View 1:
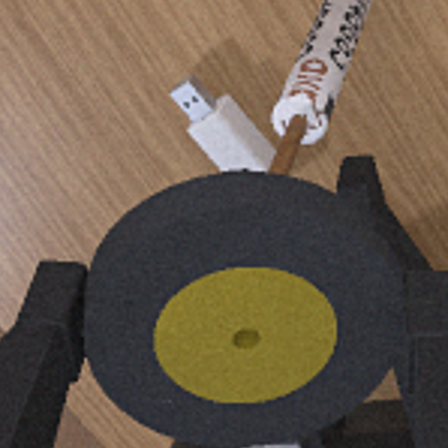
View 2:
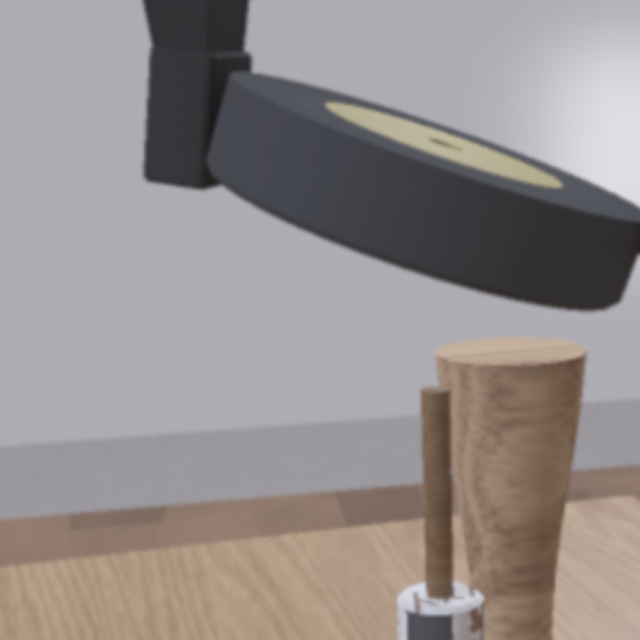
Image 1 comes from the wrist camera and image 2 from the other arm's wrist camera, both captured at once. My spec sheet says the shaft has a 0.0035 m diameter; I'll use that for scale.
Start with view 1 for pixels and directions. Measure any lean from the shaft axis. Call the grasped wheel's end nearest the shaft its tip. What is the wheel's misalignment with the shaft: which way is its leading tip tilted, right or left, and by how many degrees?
Left, 18 degrees

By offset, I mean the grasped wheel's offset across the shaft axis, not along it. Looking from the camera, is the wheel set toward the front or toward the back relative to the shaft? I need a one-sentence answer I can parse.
It is set toward the back.

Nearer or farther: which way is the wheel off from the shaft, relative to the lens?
Farther

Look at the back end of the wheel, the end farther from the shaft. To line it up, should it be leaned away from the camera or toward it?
Away
